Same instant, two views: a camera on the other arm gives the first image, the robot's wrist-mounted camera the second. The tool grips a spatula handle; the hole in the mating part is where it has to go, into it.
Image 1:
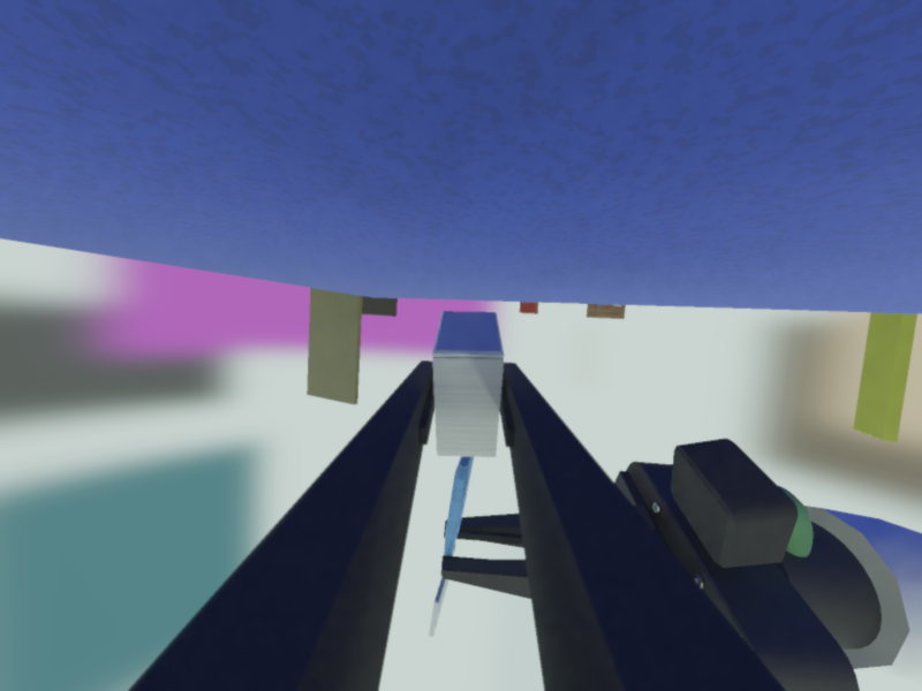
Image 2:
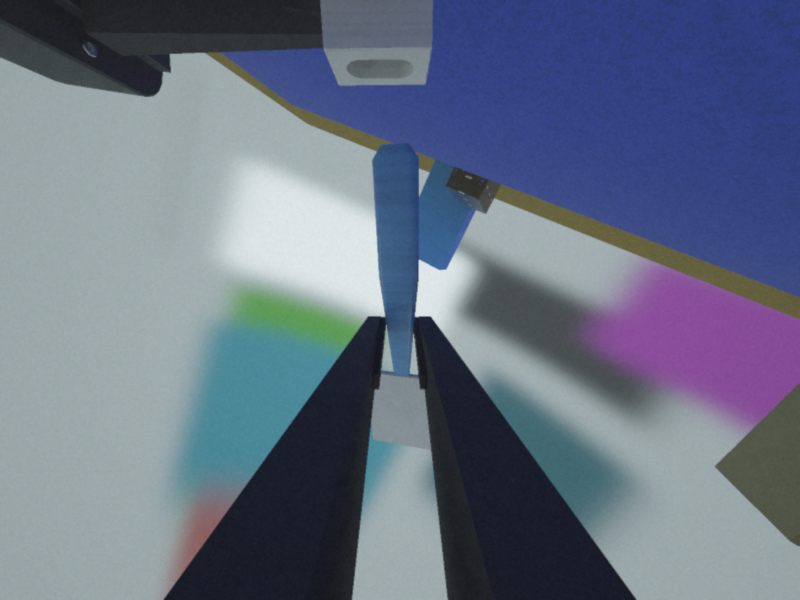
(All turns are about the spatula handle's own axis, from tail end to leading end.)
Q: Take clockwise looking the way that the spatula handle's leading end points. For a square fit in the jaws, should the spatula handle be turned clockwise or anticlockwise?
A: clockwise
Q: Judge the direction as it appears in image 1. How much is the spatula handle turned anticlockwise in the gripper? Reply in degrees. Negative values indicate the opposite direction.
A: -14
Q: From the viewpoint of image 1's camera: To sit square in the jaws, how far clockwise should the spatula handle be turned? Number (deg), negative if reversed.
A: -14
